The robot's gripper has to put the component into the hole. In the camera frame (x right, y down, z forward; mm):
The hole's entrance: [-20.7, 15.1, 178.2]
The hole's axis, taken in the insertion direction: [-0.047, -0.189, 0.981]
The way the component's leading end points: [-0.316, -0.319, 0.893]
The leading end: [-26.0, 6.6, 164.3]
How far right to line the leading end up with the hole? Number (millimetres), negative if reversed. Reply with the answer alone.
5.9
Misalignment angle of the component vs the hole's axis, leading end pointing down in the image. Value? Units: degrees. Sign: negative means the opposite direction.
-8.3
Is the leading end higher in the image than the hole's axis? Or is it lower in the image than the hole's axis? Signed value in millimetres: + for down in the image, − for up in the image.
-11.0
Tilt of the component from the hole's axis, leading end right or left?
left
